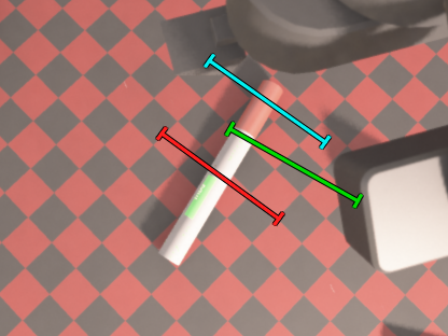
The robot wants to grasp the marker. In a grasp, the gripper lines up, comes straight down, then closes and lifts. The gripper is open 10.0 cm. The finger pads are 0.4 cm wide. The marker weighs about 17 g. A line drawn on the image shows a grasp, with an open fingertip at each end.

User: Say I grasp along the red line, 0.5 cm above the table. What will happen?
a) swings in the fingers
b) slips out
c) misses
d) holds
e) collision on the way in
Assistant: d
